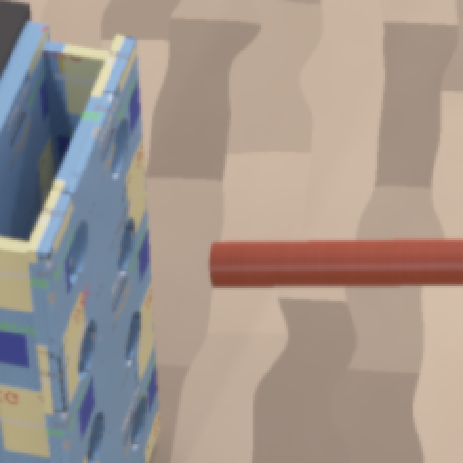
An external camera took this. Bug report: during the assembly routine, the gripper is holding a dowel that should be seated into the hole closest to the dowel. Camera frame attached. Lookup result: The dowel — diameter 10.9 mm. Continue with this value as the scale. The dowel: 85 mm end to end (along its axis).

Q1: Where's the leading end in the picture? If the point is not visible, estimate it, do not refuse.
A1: (214, 264)
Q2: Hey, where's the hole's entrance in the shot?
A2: (126, 246)
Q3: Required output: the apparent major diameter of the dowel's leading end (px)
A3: 46 px
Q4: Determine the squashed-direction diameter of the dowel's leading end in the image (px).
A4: 12 px
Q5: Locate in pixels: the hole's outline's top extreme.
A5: (132, 217)
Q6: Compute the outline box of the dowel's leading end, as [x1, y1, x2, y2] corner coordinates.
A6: [208, 241, 220, 287]
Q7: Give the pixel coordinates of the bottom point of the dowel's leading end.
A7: (214, 287)
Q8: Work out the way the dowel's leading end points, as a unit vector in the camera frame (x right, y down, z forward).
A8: [-0.98, 0.01, 0.21]
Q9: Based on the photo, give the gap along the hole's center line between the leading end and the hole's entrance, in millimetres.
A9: 21 mm
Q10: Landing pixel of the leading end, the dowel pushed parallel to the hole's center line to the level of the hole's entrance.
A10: (129, 249)
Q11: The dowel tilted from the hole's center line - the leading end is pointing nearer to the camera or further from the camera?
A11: further
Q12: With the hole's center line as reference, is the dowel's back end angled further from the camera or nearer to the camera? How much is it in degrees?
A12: nearer, 4 degrees
